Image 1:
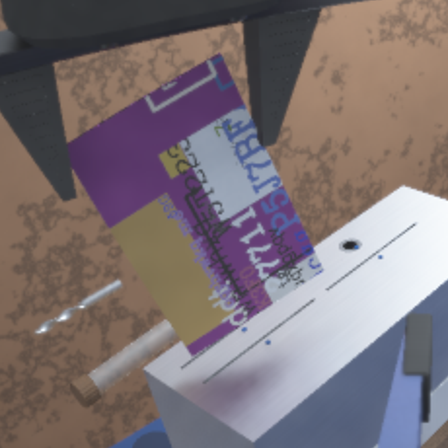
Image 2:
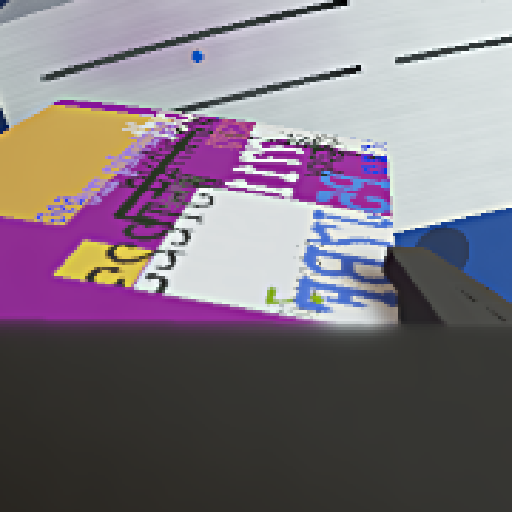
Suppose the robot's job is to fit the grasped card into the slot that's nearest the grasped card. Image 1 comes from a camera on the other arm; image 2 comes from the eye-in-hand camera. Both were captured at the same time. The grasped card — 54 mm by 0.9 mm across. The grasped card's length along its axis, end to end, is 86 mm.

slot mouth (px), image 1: [261, 339]
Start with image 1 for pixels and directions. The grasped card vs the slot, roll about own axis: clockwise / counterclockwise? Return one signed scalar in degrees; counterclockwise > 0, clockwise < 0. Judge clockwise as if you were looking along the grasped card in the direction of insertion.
-20
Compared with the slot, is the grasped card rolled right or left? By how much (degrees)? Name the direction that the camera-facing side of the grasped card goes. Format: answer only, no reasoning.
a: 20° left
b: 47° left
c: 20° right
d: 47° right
a
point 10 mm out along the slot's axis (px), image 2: [212, 120]
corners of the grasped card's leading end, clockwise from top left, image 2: [70, 99], [377, 142], [376, 147], [70, 104]
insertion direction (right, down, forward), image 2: [-0.01, -0.55, 0.83]
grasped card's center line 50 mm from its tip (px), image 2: [140, 218]
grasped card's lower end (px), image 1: [258, 313]
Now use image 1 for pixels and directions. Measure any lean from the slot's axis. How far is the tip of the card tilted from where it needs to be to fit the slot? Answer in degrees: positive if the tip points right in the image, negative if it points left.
+14°
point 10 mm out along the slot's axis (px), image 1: [256, 316]
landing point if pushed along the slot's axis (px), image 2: [216, 101]
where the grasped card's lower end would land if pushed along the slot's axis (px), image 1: [263, 337]
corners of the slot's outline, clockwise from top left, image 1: [204, 380], [311, 299], [314, 301], [207, 382]
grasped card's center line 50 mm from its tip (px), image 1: [193, 196]
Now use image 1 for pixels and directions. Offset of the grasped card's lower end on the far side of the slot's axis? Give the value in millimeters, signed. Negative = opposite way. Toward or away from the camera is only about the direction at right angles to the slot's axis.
1
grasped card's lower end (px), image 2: [220, 120]
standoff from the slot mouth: 11 mm
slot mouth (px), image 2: [210, 103]
